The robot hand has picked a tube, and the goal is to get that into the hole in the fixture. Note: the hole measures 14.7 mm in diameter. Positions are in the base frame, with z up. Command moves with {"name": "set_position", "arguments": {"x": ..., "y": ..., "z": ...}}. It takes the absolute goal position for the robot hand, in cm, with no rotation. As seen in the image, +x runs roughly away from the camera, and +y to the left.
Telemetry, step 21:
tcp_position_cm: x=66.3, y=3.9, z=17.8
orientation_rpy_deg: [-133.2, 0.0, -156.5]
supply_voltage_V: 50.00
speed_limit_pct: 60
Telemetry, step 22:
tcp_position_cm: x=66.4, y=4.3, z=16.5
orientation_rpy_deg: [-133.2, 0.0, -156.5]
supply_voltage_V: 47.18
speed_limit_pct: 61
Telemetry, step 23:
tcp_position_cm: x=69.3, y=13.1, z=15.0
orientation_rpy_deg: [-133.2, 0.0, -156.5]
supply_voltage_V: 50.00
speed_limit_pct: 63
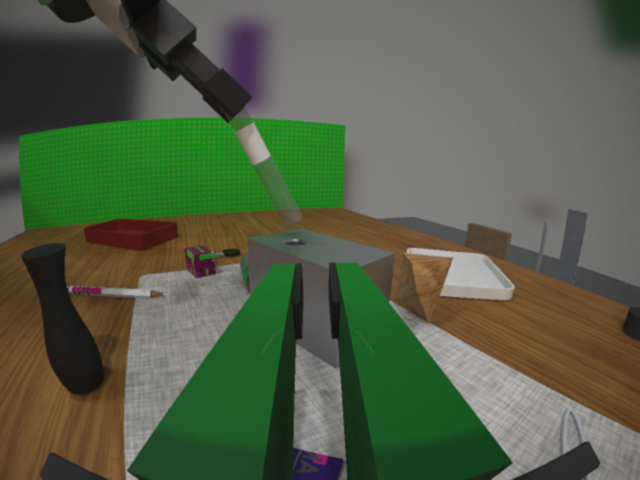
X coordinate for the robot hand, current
69.3

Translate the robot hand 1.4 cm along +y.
{"name": "set_position", "arguments": {"x": 69.3, "y": 14.5, "z": 15.0}}
